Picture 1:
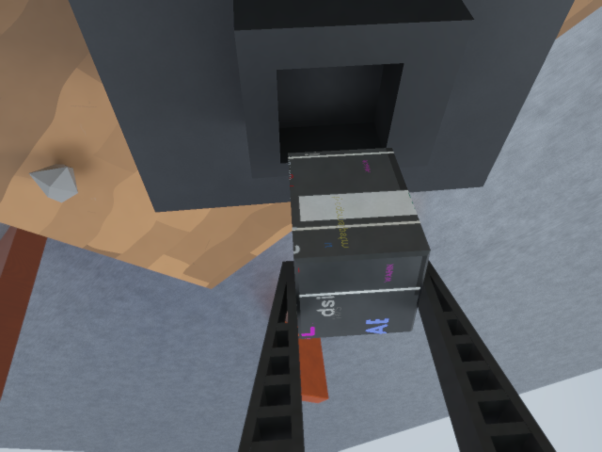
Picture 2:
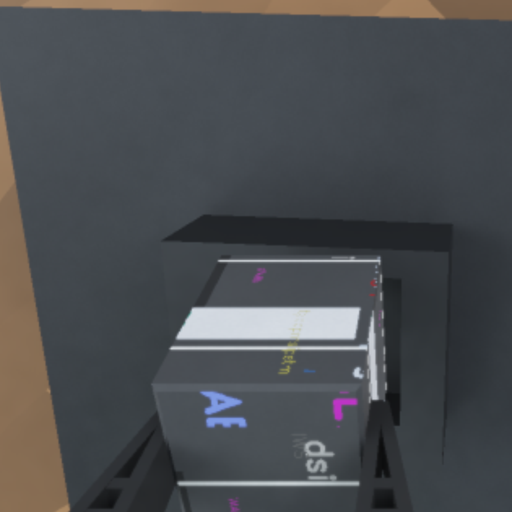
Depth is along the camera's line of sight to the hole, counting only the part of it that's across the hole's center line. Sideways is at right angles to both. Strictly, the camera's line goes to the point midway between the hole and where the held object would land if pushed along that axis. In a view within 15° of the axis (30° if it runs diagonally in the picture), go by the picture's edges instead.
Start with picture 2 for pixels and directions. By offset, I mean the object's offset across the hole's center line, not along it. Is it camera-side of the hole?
Yes.
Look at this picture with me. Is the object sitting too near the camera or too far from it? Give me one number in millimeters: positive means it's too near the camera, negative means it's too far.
+14.5 mm
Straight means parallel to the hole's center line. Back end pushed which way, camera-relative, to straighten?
Toward the camera.
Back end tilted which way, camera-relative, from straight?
Away from the camera.
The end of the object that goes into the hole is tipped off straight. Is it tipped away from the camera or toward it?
toward
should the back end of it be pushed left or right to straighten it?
left
